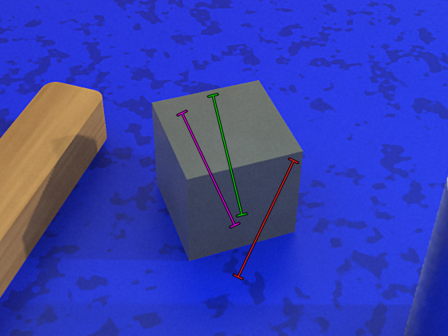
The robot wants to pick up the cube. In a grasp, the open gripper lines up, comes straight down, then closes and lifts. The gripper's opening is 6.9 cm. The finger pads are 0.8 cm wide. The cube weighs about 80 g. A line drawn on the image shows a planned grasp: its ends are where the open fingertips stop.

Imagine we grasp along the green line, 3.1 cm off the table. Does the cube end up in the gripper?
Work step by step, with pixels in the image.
Open fingertips: (212, 95) and (241, 214)
Way in: clear.
The fingers overlap it by 1.4 cm from their tips.
Width at the pads: 4.6 cm
Once gripped, the pads press on it about 10° from head-on.
Weight: about 80 g
Center of mass: (224, 168), 0.1 cm horizontally from the middle of where it's gripped
The pads can hold that.
Answer: Yes.
